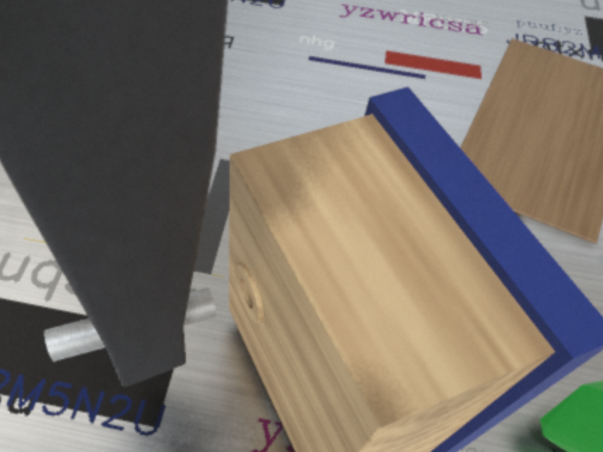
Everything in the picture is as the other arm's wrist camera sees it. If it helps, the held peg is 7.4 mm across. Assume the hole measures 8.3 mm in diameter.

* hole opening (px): (246, 293)
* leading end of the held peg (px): (211, 302)
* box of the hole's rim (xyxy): [240, 278, 252, 309]
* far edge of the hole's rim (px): (242, 294)
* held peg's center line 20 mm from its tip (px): (130, 324)
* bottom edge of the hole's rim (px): (251, 309)
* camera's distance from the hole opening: 13.5 cm
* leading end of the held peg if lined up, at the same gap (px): (211, 305)
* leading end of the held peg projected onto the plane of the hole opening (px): (247, 289)
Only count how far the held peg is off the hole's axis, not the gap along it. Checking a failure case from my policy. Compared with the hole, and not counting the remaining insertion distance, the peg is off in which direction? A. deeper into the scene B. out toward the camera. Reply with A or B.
B
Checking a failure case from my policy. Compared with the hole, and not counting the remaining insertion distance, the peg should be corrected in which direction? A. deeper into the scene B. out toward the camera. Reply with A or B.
A
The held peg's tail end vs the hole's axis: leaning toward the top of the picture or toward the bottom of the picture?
up
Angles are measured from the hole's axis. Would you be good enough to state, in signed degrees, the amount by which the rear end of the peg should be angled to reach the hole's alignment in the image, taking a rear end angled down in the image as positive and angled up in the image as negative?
+4.1°
